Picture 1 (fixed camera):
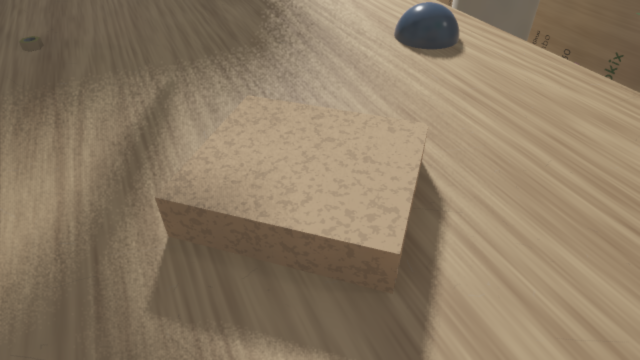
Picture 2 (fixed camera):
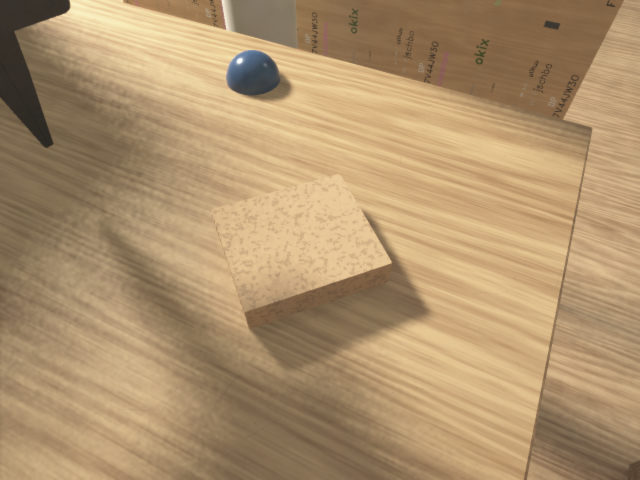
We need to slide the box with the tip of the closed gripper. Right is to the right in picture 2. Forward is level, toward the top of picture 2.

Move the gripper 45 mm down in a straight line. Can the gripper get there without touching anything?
No.
